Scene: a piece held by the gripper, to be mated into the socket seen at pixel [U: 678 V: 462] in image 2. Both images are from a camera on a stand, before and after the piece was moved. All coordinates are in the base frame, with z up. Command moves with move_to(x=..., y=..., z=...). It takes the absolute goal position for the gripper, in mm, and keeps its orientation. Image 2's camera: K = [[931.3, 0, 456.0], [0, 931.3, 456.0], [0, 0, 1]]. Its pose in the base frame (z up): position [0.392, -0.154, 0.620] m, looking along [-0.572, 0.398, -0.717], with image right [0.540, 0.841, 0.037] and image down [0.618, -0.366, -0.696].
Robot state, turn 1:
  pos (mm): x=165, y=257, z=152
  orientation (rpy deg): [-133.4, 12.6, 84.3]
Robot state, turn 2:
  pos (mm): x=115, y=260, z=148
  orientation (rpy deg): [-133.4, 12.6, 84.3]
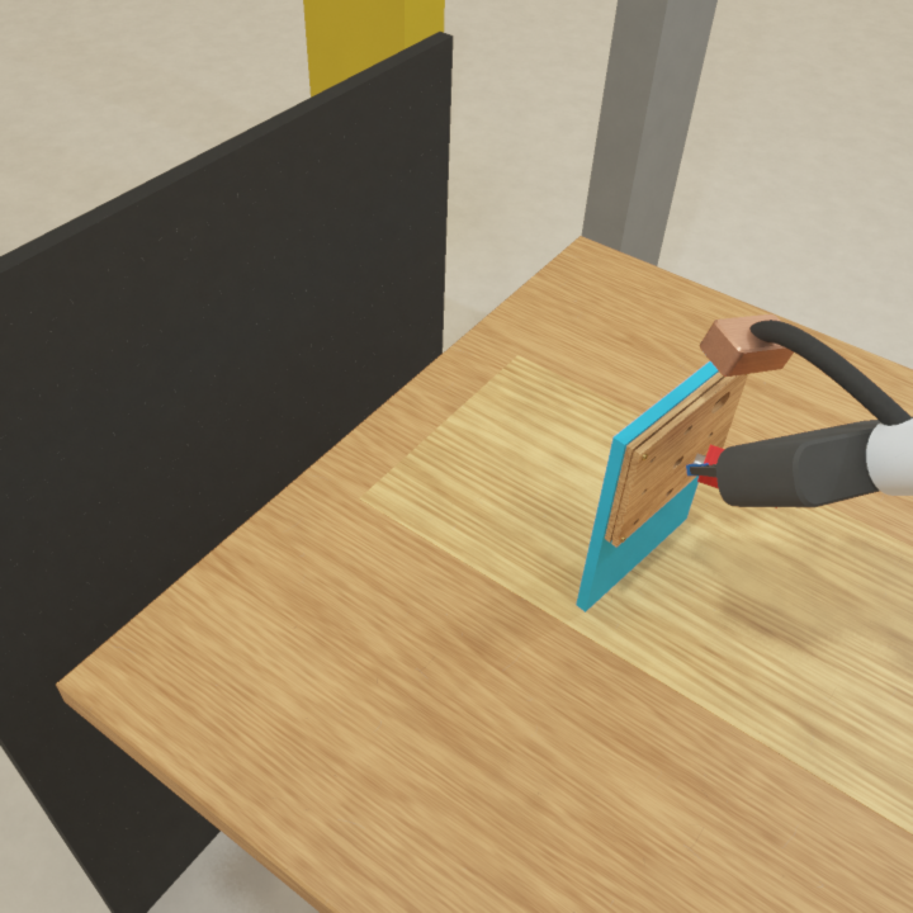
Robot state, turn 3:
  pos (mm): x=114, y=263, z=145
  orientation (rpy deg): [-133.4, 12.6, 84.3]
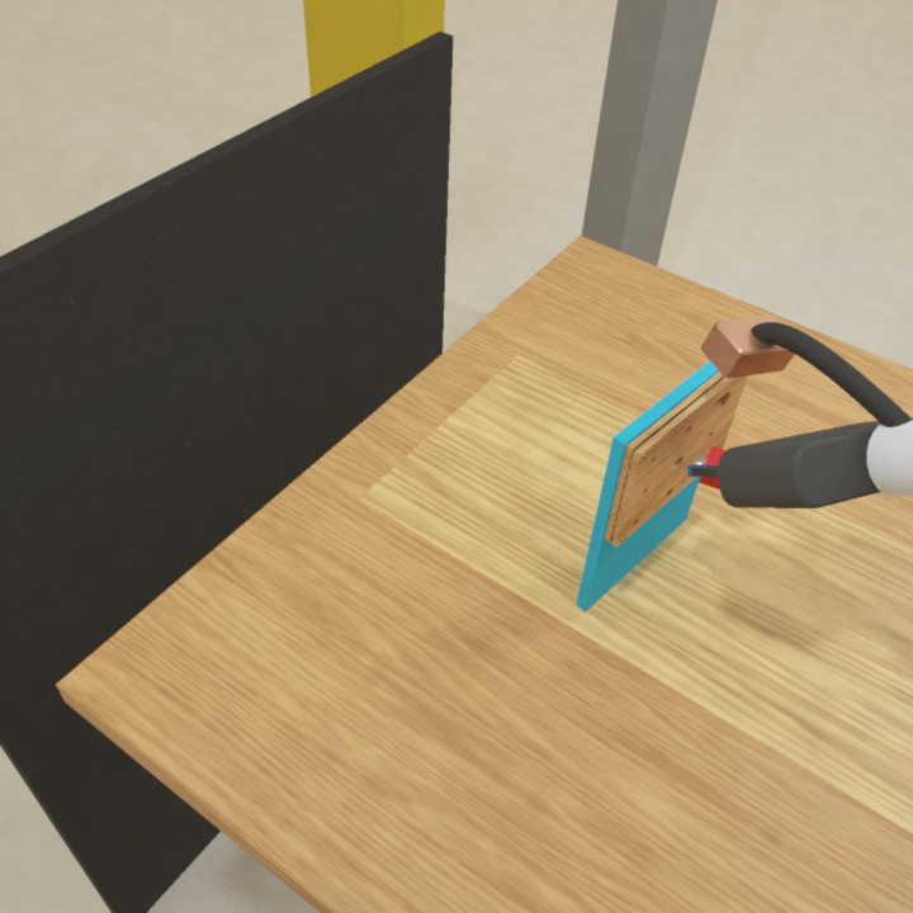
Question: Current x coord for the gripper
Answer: 114 mm

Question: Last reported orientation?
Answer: [-133.4, 12.6, 84.3]
